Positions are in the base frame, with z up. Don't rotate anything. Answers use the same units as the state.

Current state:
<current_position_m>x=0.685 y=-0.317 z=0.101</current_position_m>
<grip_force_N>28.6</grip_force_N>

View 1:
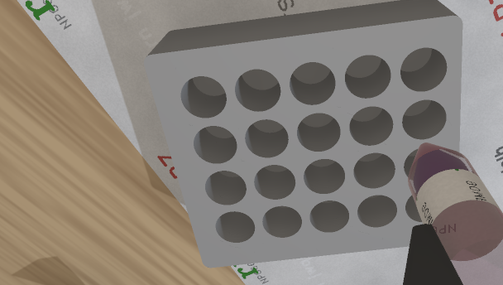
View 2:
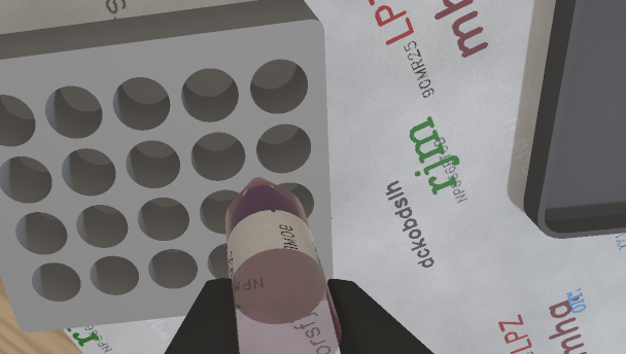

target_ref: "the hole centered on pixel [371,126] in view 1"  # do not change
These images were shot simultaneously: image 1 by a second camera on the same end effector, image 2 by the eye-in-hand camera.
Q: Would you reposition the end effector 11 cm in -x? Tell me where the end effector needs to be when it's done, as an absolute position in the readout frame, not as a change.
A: x=0.575 y=-0.317 z=0.101
